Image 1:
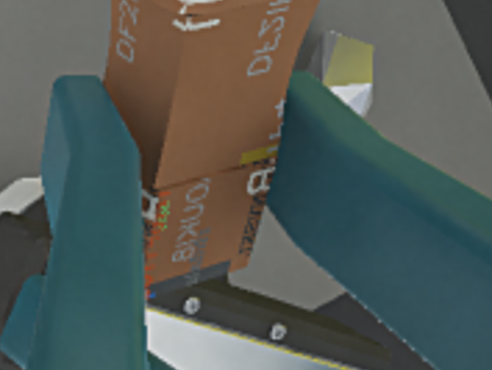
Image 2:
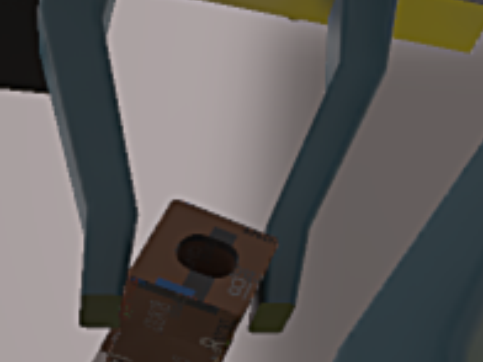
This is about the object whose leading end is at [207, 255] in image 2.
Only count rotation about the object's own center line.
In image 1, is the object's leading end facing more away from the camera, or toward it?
away

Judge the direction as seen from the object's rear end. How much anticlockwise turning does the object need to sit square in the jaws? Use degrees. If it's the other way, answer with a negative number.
-19
